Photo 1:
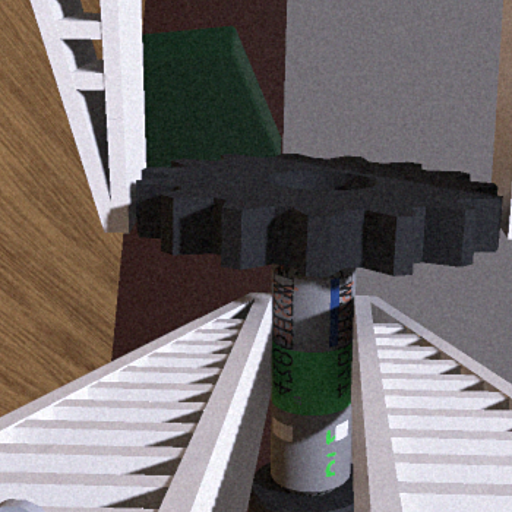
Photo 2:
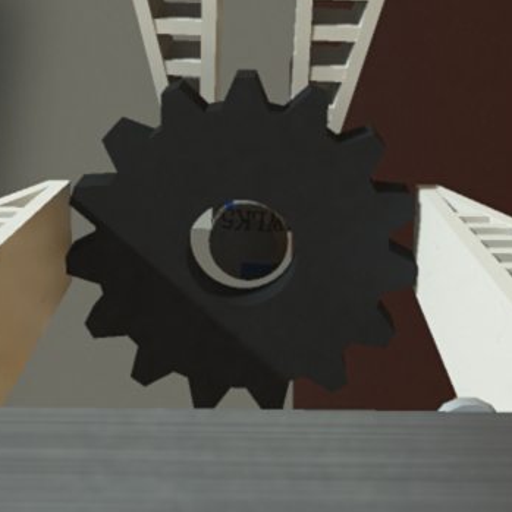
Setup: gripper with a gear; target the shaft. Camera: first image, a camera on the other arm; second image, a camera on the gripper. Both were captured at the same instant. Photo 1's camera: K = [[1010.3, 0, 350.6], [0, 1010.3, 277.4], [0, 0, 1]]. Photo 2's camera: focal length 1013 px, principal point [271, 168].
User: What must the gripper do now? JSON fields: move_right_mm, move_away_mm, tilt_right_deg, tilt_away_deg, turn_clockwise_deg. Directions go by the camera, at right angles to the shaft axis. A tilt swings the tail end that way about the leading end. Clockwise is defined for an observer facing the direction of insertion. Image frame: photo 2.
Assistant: {"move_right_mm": 0.9, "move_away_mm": 2.6, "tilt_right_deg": 1, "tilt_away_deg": -3, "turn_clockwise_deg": 0}
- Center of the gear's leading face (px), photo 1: [318, 230]
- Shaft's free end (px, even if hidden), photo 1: [314, 255]
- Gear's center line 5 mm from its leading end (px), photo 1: [320, 198]
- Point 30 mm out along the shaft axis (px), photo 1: [317, 64]
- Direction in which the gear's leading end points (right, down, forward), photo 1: [-0.05, 0.96, 0.26]
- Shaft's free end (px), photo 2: [248, 245]
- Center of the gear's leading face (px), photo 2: [243, 237]
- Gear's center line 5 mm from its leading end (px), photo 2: [242, 247]
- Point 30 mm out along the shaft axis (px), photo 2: [244, 303]
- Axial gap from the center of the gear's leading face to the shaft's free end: 4.8 mm
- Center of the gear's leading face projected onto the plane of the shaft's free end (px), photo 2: [244, 230]
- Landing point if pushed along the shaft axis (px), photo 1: [318, 260]
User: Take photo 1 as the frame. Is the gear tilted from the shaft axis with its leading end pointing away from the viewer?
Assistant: No
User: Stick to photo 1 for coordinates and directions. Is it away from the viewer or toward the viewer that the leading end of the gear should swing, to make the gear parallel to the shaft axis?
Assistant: Away
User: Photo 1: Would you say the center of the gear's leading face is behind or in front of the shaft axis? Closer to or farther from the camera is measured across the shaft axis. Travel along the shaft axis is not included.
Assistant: In front
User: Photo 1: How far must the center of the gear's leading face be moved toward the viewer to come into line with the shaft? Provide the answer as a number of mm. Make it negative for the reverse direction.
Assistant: -2.7
